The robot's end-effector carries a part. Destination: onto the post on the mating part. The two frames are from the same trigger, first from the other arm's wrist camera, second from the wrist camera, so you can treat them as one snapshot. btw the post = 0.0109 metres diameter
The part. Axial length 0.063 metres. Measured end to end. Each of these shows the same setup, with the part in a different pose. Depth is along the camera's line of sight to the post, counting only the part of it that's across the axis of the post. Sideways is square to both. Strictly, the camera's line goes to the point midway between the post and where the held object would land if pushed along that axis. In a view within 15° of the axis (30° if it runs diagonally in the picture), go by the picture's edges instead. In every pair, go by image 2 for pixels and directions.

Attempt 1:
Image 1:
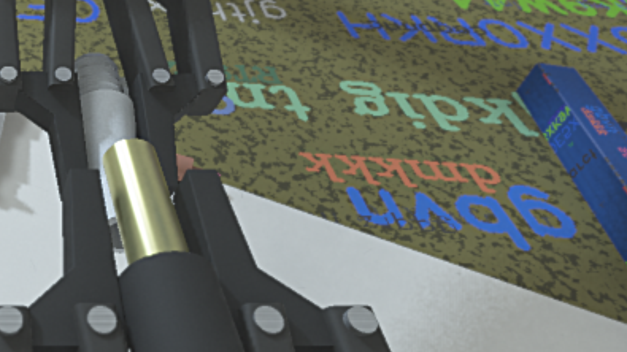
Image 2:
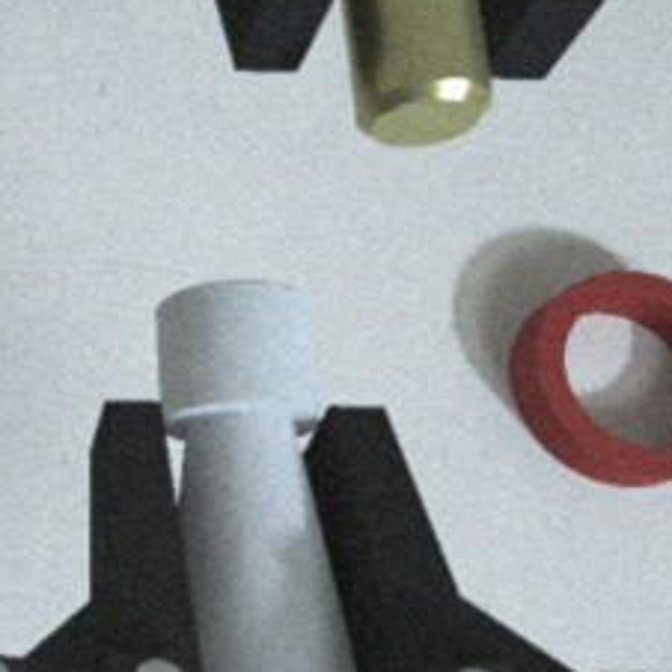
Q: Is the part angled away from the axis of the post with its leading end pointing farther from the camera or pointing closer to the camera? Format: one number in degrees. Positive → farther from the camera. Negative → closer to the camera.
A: 2

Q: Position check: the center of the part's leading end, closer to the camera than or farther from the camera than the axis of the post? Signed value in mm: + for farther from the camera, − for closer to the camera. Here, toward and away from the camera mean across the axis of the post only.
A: 27.8
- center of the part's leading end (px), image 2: [230, 307]
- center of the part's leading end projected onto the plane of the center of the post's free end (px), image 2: [227, 267]

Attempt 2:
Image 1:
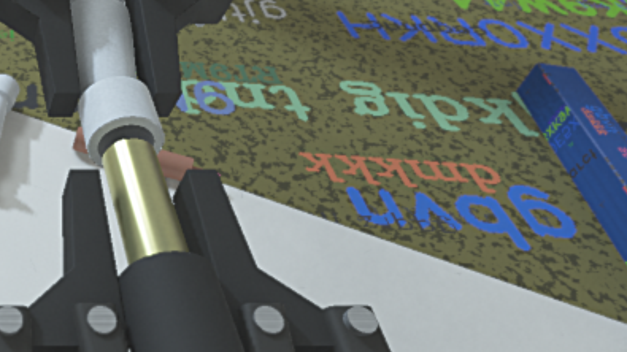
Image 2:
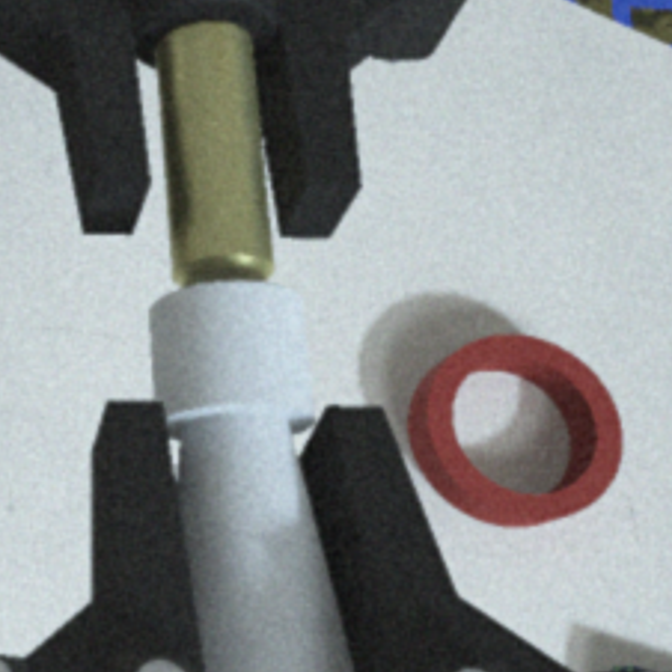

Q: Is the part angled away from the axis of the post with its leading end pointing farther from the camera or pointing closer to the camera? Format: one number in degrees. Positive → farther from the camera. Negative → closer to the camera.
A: 0
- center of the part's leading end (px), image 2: [223, 306]
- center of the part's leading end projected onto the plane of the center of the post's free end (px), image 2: [221, 283]

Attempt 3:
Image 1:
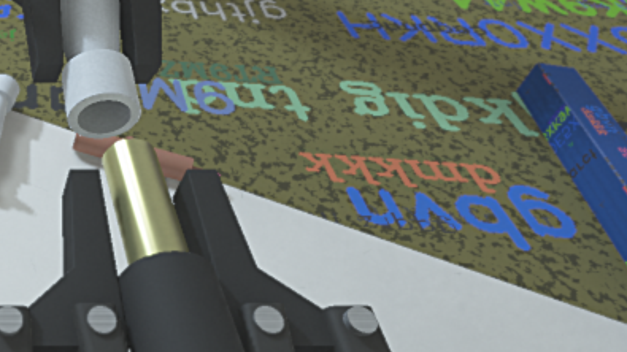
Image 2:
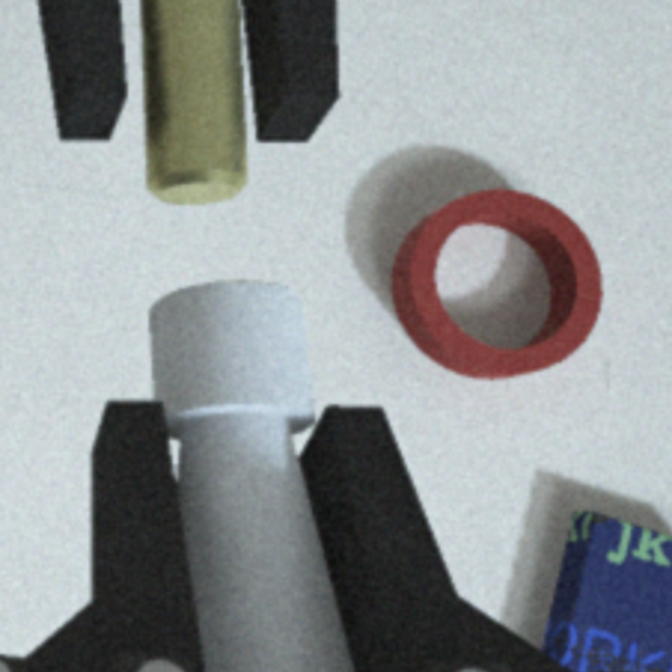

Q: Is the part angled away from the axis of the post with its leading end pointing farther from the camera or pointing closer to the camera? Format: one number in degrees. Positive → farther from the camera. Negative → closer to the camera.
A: 9

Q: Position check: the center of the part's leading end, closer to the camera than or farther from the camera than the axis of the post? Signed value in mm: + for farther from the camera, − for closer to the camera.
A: 1.4
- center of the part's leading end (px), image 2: [223, 306]
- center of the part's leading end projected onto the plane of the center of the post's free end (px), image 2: [218, 196]

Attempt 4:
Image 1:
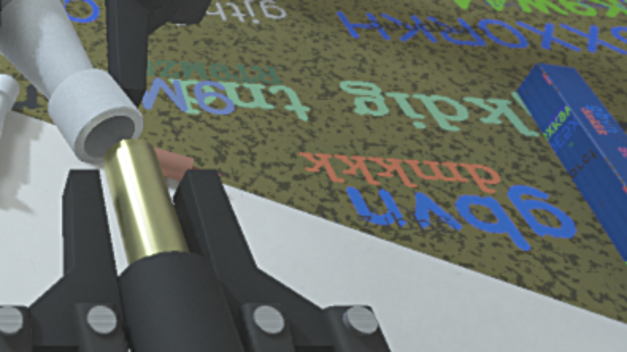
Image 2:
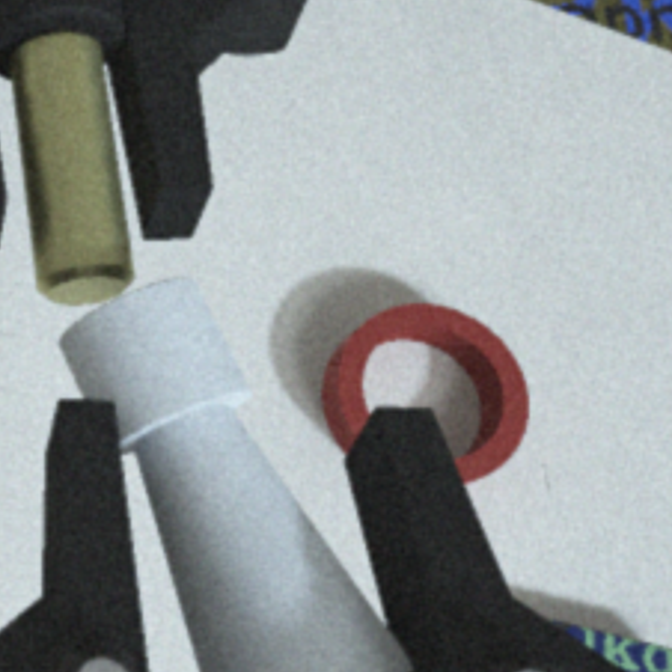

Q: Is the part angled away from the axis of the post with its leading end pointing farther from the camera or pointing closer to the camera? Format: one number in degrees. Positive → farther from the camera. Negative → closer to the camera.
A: -4

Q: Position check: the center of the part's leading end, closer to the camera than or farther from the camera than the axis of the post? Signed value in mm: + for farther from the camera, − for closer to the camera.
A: -0.9
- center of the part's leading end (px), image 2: [125, 312]
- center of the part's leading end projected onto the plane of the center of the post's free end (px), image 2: [121, 284]

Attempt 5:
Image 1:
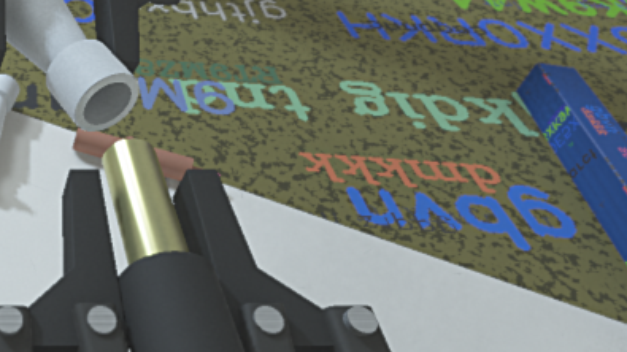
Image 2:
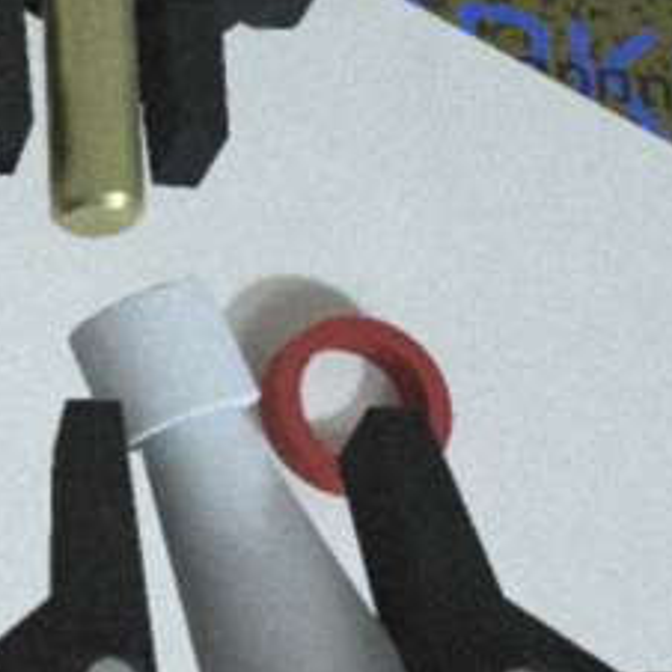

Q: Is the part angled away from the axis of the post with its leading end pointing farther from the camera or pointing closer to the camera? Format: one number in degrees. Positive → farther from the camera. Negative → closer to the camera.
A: -7

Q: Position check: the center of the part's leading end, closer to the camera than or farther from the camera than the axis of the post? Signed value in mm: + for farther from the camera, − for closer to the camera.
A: -2.5
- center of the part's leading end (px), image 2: [136, 310]
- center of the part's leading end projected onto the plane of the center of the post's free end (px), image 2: [130, 210]

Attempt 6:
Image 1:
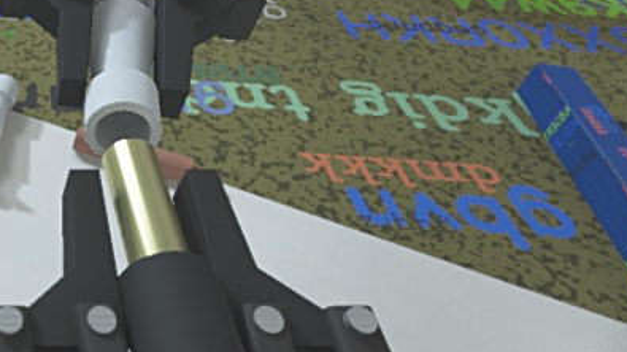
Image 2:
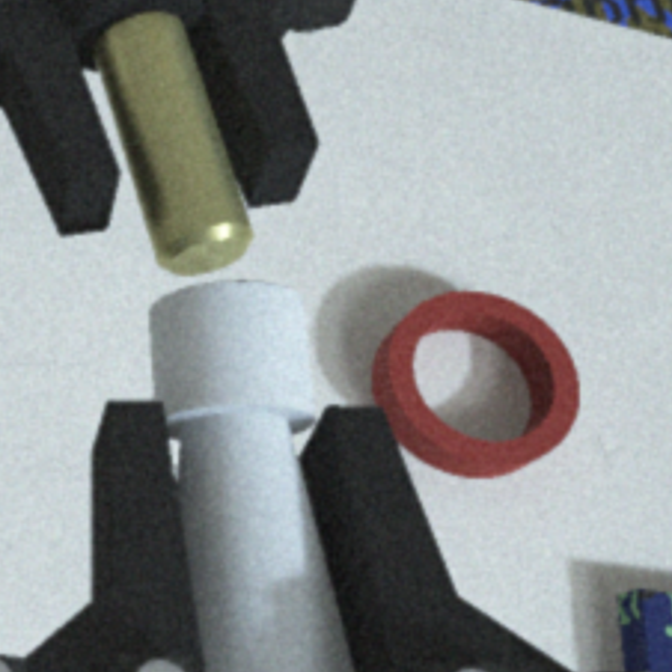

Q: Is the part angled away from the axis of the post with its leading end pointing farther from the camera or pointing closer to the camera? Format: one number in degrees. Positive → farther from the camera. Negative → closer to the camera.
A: 0

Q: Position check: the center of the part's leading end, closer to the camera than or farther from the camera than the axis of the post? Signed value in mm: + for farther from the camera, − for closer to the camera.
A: -0.4
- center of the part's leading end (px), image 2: [223, 306]
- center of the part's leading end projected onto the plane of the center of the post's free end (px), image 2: [207, 256]
